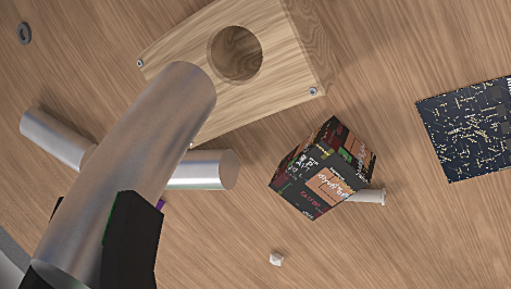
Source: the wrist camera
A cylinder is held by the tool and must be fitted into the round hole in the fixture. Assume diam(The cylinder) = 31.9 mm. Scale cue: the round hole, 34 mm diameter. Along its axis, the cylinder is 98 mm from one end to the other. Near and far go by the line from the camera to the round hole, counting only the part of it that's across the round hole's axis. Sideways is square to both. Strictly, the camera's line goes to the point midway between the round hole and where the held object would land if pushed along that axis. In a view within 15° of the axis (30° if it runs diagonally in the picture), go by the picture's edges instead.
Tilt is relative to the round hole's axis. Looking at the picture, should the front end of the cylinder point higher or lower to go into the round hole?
lower

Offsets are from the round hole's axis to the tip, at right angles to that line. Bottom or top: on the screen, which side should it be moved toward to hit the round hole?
bottom

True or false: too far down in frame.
False
